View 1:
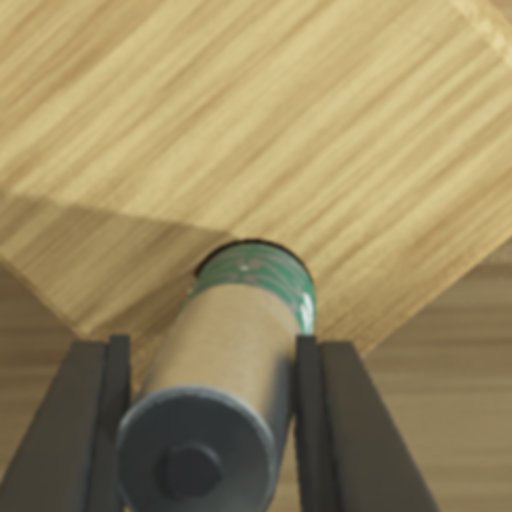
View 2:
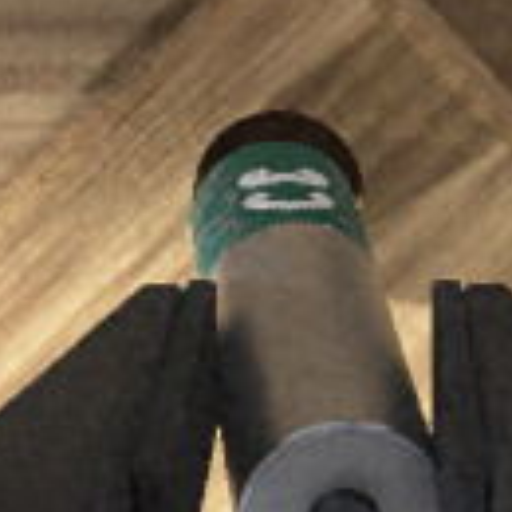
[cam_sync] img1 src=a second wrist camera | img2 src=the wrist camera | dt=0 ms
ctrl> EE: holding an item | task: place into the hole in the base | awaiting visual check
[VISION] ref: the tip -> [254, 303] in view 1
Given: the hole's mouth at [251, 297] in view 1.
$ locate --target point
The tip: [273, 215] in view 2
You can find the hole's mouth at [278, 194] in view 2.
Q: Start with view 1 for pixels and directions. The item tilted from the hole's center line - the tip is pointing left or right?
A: right
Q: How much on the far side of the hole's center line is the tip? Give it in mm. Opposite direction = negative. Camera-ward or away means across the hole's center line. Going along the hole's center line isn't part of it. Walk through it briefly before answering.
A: View 1: tip at [254, 303], hole at [251, 297]
View 2: tip at [273, 215], hole at [278, 194]
Let g be the gap along the axis, d the offset away from view 1's camera, and s the offset to the right in view 1
s ≈ 0.3 mm
In view 1 it looks 0.8 mm out along the axis: 0.44 g + 0.9 d = 0.8
In view 2 it looks 1.9 mm out along the axis: 0.23 g - 0.95 d + 0.22 s = 1.9
Solving: g = 3.9 mm, d = -1.0 mm
Answer: -1.0
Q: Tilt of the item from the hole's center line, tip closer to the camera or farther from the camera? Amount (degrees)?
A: farther, 10 degrees
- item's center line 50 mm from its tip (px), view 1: [194, 467]
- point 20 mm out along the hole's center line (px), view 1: [255, 380]
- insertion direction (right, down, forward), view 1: [0.00, -0.30, 0.95]
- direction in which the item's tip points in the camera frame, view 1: [0.13, -0.13, 0.98]
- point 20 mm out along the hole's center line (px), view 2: [268, 251]
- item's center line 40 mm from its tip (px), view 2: [325, 443]
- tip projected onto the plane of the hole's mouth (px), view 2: [275, 205]
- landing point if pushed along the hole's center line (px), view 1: [253, 289]
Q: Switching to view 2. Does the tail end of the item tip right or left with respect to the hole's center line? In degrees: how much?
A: right, 7 degrees
